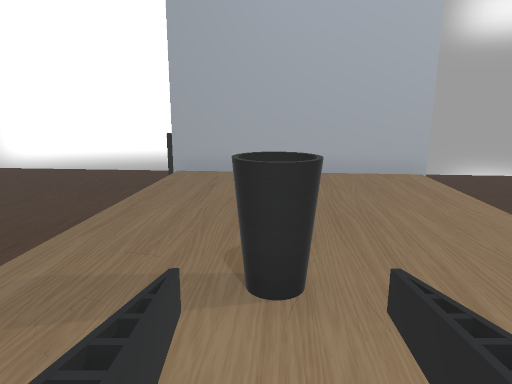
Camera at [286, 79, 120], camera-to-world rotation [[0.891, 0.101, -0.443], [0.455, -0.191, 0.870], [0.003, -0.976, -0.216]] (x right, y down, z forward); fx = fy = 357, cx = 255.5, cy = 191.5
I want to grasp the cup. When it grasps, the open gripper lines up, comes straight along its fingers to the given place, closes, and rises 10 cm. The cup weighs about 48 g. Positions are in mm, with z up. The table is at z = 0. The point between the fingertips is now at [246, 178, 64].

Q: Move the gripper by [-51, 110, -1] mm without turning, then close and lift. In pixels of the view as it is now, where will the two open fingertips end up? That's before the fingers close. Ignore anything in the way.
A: [224, 201] and [328, 201]

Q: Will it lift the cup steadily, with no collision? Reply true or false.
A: true

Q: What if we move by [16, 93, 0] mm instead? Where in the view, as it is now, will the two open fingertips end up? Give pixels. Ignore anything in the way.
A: [315, 221] and [442, 221]

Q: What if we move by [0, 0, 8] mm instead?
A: [179, 265] and [390, 266]

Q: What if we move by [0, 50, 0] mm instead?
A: [252, 242] and [404, 242]

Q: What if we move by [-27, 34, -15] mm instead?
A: [181, 274] and [332, 275]
